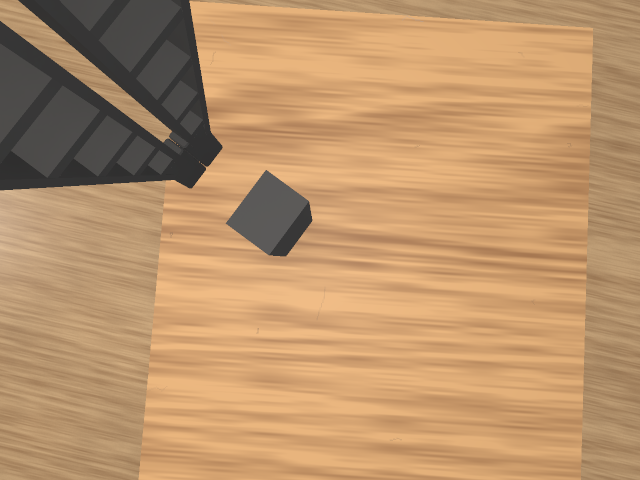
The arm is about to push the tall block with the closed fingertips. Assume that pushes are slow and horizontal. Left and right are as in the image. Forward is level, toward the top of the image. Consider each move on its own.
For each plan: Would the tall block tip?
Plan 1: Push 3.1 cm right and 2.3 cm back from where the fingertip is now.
Yes.
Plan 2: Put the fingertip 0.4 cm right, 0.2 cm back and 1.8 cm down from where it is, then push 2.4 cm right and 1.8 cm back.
Yes.
